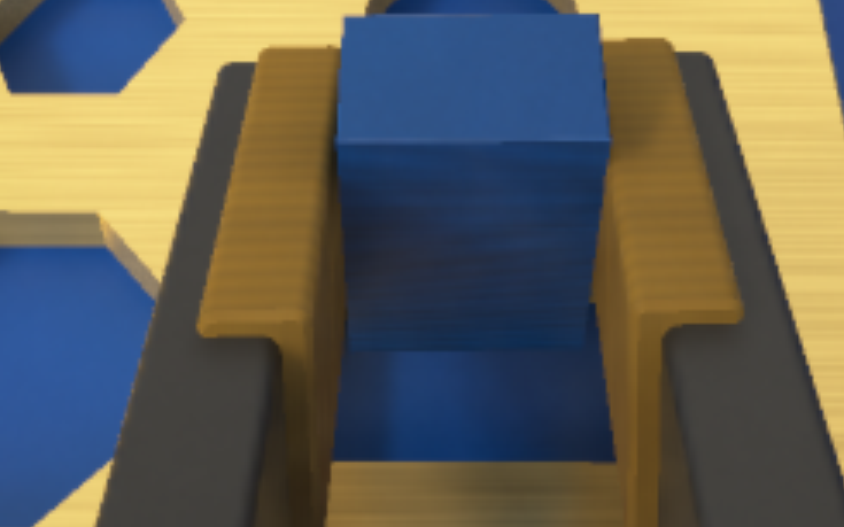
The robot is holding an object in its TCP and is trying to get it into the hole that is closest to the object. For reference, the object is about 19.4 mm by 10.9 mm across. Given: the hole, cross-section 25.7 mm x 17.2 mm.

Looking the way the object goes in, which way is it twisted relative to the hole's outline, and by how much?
Counterclockwise, 2°
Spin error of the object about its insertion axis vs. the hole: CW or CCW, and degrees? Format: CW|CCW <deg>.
CCW 2
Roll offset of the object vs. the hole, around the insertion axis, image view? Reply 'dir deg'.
ccw 2
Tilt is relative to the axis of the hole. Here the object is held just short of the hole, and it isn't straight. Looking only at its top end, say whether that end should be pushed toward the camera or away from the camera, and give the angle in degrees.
Away from the camera, 2°
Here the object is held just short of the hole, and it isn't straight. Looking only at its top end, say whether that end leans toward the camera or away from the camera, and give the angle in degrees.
Toward the camera, 2°
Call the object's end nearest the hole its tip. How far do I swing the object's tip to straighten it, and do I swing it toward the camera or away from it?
2°, toward the camera
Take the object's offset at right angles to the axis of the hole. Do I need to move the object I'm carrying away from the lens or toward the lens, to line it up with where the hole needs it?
I need to move it toward the lens.
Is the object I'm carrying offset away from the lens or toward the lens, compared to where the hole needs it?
It's offset away from the lens.
